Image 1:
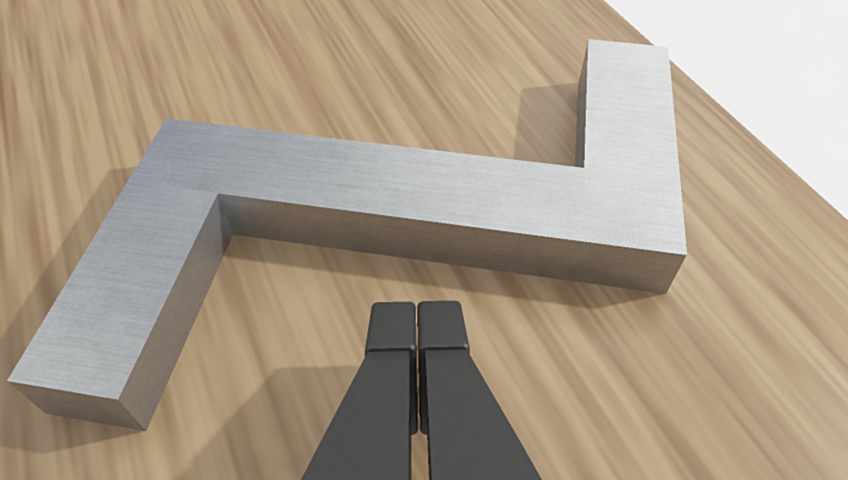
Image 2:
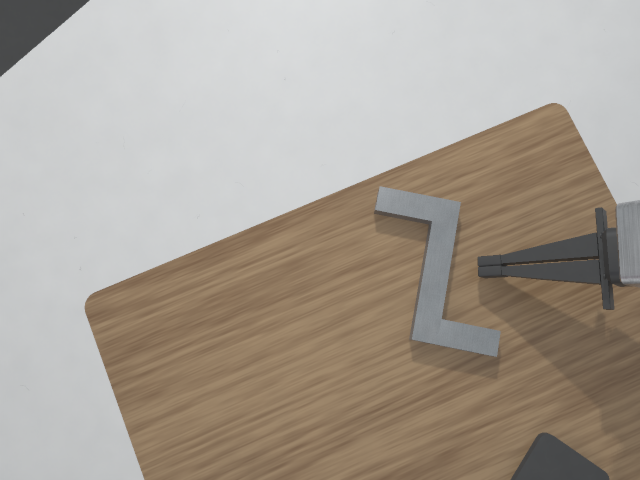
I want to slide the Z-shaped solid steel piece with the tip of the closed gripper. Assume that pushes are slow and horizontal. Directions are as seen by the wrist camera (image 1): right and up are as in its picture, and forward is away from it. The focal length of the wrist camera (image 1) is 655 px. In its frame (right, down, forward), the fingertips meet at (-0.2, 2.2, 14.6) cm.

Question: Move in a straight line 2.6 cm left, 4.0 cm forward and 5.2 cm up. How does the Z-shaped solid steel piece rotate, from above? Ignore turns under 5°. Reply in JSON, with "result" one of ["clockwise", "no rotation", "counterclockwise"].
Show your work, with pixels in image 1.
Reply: The push goes from (417, 341) to (327, 134).
In image 1, it goes mostly up.
The center of mass is at (404, 202). Projected to the push's height, it's at (404, 192).
The push's line passes left of the center of mass.
Pushing up, left of the center of mass, turns it clockwise.
Answer: {"result": "clockwise"}

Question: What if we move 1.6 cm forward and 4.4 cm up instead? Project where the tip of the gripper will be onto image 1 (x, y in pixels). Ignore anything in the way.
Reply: (417, 154)
